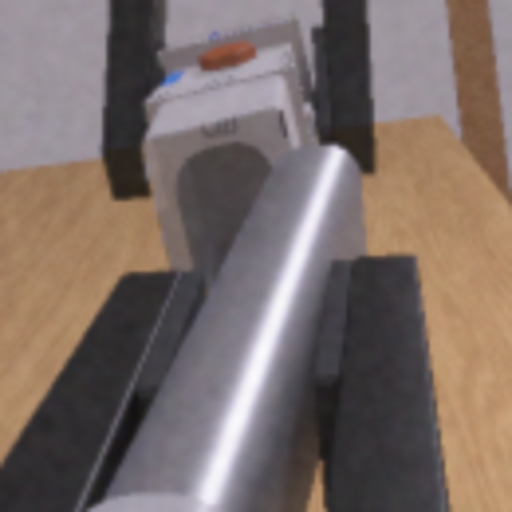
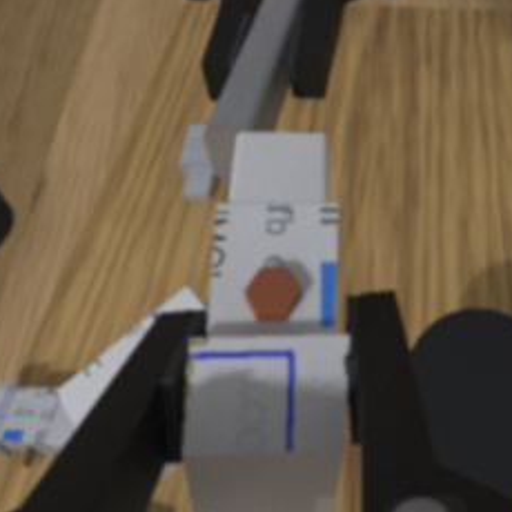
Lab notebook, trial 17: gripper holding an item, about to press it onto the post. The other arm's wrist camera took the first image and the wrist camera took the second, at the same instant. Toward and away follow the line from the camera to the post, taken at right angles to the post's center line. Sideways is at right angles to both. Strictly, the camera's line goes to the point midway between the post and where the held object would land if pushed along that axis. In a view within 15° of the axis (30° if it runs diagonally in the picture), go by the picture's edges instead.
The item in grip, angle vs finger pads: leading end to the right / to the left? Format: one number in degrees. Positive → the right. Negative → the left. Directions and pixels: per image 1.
0
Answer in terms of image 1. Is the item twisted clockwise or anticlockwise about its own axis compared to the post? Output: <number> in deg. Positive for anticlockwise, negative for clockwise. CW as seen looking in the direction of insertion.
-8
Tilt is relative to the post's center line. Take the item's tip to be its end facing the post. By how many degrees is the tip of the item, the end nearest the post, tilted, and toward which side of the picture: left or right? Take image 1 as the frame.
7° to the right
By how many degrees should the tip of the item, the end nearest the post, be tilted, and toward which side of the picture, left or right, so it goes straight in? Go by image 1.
7° to the left
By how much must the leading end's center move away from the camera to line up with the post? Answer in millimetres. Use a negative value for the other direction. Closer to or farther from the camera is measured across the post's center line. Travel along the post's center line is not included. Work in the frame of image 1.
-5.7
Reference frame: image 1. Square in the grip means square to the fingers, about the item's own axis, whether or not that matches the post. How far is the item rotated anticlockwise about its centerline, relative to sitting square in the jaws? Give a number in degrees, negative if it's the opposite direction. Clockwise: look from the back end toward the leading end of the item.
-8
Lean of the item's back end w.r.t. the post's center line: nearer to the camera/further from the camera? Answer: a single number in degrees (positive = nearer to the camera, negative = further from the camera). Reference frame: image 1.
-7
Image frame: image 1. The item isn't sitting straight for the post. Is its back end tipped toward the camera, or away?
Away
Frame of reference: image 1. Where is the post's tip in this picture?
(318, 218)
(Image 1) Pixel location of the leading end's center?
(233, 220)
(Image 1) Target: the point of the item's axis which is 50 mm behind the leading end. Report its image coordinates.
(252, 101)
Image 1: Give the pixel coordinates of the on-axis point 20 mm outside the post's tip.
(343, 150)
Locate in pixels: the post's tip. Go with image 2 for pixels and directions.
(232, 155)
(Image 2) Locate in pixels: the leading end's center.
(281, 172)
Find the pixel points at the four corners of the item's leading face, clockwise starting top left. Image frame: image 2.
(236, 131), (327, 132), (322, 209), (239, 209)
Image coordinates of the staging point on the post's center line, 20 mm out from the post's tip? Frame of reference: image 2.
(198, 245)
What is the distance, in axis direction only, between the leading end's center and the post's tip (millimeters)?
2.8 mm
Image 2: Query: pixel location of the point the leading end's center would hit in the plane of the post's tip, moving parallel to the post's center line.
(285, 161)
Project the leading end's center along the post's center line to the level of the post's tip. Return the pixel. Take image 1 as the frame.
(227, 231)
